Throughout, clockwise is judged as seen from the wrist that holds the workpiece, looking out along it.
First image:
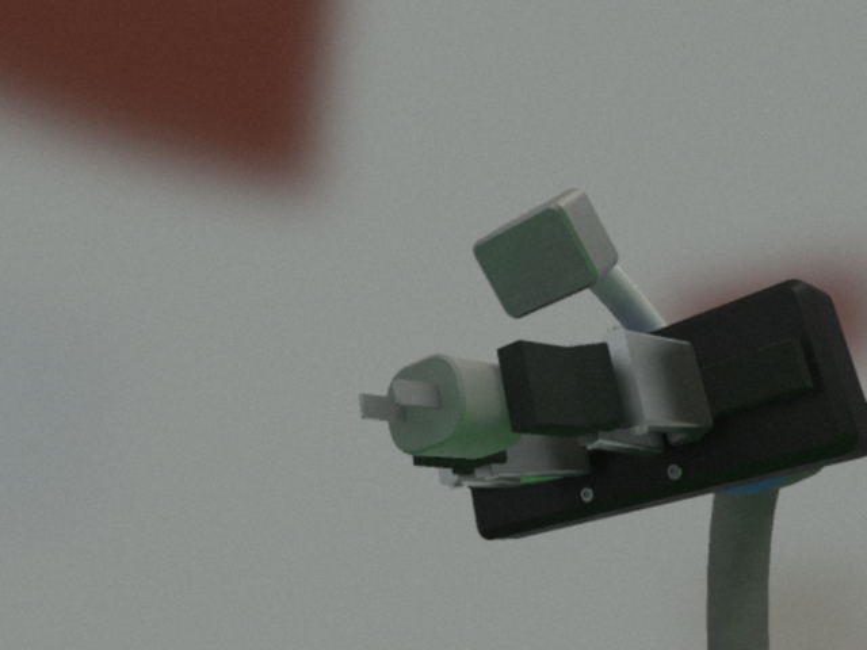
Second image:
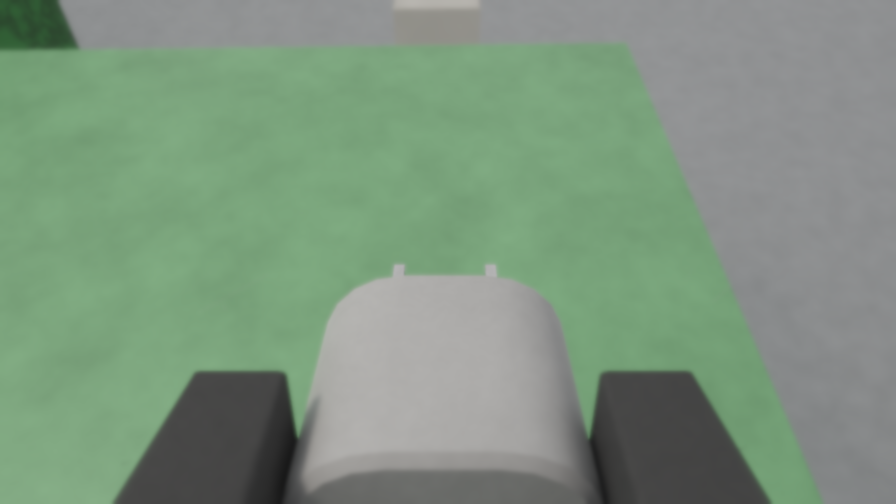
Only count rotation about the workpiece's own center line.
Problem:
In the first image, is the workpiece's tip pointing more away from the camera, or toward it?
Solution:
Toward
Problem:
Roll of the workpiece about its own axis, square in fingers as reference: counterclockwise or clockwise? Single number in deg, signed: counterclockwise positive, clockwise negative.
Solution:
0
